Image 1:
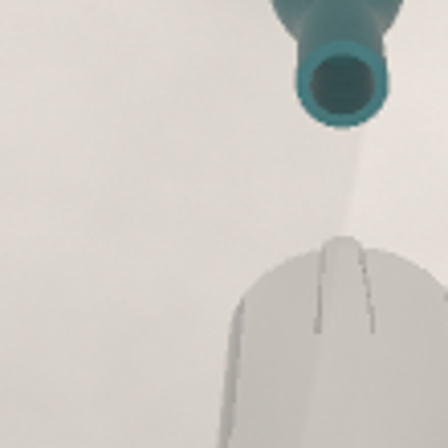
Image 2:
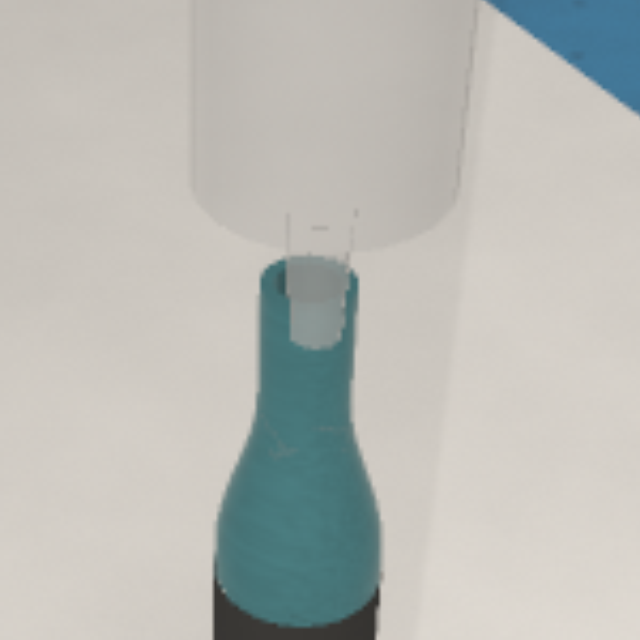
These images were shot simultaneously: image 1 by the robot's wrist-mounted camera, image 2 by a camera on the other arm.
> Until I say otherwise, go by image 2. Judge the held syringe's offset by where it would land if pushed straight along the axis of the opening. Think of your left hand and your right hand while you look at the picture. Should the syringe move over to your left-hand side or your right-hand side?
It should move over to the left-hand side.

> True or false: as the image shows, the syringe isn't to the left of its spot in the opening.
True

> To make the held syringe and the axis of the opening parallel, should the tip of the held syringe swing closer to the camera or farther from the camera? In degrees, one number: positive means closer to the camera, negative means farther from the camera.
0

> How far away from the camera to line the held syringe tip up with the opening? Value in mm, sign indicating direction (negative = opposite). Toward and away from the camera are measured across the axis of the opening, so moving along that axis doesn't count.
17.0

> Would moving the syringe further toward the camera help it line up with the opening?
No
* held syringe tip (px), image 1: [341, 253]
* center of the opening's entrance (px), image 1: [342, 85]
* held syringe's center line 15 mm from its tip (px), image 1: [345, 334]
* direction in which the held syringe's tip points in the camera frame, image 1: [-0.05, -0.56, 0.83]
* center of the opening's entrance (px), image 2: [309, 282]
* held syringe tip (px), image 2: [315, 333]
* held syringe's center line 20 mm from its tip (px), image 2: [325, 145]
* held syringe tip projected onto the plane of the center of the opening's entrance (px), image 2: [312, 388]
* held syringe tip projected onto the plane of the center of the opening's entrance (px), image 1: [340, 223]
